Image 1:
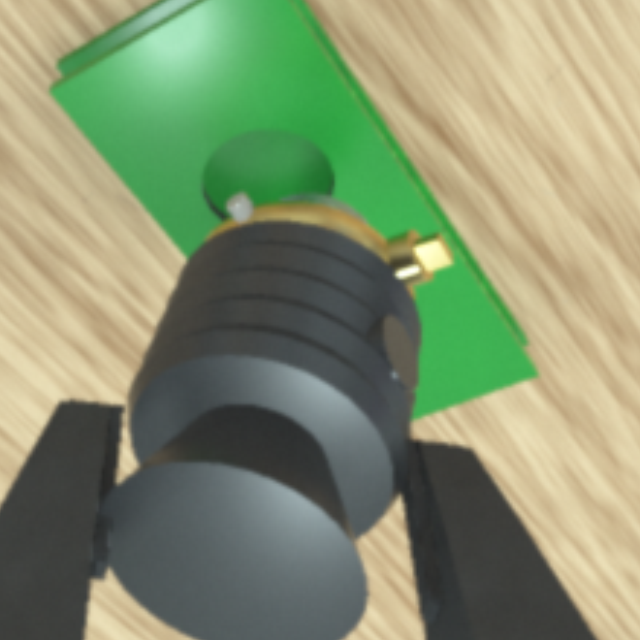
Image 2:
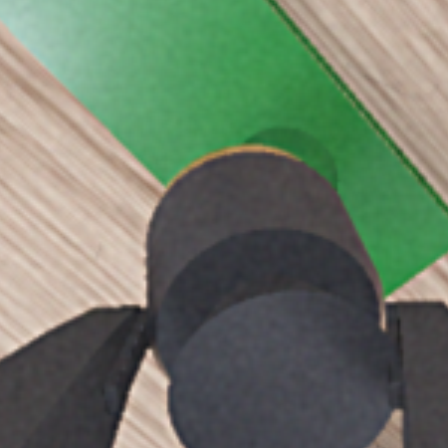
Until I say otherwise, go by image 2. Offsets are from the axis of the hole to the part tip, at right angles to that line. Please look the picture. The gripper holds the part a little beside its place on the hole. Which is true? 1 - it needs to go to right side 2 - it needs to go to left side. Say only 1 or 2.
1
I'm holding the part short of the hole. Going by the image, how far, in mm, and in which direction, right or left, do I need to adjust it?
6.8 mm, right
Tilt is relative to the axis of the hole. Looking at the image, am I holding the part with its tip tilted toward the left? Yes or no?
Yes
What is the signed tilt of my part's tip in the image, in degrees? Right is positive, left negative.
-13°
